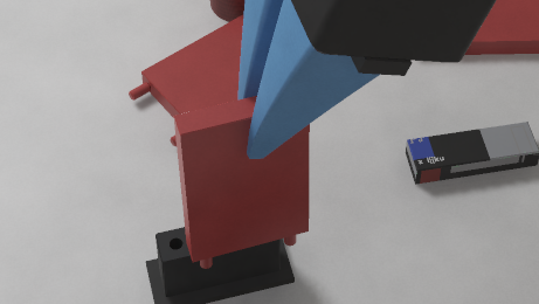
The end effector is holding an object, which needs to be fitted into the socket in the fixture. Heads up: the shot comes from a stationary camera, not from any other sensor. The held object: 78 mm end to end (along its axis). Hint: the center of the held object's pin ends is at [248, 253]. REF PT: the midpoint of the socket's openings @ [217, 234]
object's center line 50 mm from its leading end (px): [244, 165]
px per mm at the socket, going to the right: 2.7
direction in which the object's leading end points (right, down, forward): [-0.01, 0.74, 0.67]
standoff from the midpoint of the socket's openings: 6.7 mm
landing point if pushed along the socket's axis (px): [248, 263]
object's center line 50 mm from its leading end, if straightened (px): [246, 171]
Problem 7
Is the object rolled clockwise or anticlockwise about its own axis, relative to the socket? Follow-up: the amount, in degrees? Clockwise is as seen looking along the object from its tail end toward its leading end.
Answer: anticlockwise, 2.3°
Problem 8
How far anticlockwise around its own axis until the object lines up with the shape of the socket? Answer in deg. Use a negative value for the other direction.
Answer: -2.3
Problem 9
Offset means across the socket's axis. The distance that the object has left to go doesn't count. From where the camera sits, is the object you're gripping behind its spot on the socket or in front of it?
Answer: In front
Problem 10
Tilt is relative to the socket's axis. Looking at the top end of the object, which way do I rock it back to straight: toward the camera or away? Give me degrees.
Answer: Toward the camera, 2.9°
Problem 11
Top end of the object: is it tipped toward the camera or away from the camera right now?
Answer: away
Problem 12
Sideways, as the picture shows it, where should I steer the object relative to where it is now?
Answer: Further left
